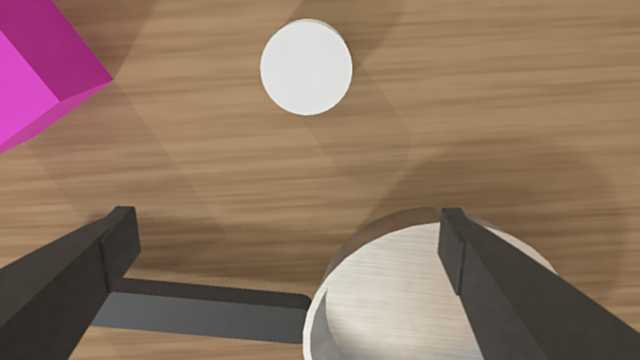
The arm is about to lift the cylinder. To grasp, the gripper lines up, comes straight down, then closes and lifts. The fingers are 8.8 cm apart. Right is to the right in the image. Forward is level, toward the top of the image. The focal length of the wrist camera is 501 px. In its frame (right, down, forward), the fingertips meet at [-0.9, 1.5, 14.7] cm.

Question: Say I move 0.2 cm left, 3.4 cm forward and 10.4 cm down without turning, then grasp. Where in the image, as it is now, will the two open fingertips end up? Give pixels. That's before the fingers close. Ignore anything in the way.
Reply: [202, 65] and [392, 65]

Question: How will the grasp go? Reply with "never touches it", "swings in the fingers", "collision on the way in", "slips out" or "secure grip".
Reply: secure grip
